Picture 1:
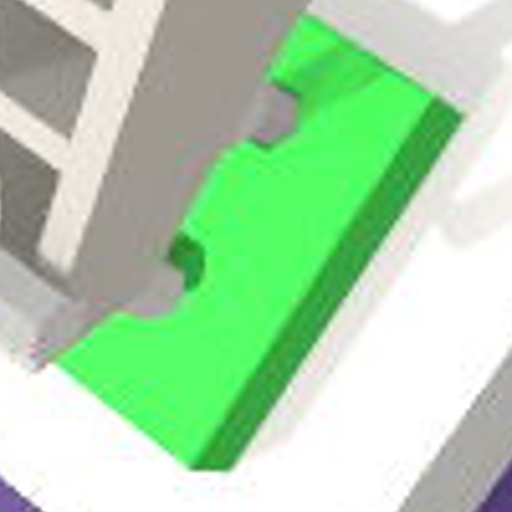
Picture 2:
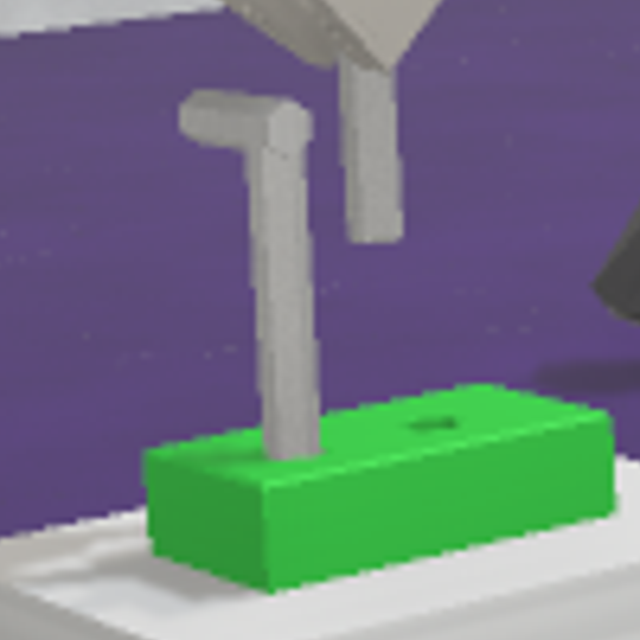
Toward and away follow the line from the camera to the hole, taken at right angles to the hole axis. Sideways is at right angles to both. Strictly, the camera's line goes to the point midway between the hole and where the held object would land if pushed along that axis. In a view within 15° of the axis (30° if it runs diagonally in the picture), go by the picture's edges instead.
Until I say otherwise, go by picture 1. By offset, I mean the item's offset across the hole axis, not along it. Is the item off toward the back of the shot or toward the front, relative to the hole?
Toward the front
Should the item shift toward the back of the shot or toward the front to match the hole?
Toward the back
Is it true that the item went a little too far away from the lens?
No
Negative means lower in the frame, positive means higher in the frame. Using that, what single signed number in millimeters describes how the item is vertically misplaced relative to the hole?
-2 mm
